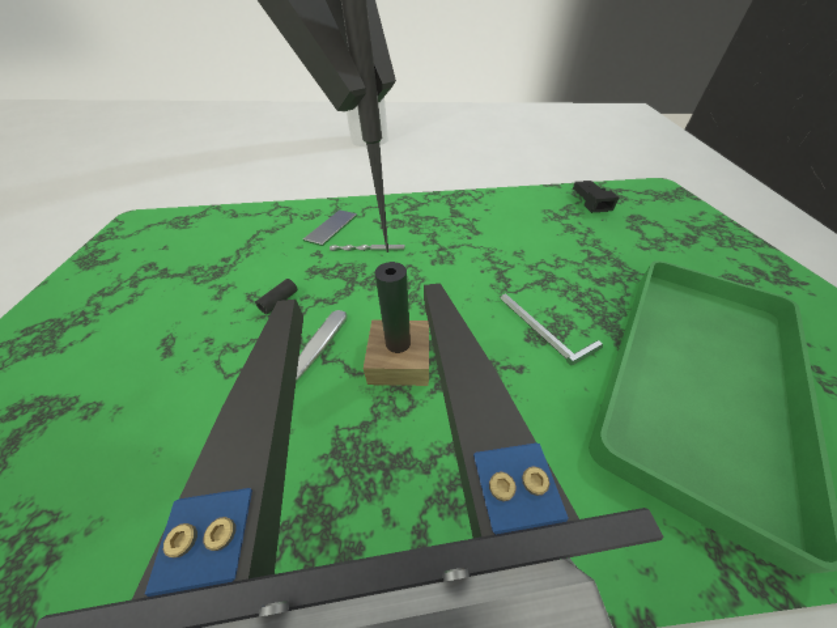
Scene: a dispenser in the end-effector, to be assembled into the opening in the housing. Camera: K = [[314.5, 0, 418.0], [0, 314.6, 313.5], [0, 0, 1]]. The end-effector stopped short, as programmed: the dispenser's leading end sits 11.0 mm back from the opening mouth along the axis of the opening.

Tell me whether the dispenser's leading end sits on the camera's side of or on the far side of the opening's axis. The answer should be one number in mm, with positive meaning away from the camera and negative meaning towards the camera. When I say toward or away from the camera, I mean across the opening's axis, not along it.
1.0
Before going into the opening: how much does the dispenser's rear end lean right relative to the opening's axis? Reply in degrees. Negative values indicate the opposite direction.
-1.3
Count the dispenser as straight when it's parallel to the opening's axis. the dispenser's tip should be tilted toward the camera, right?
no
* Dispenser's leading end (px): (387, 252)
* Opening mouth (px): (390, 271)
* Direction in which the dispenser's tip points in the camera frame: [0.05, 0.71, 0.70]
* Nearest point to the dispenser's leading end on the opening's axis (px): (388, 253)
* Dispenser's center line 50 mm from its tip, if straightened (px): (375, 137)
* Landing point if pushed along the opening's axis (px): (389, 270)
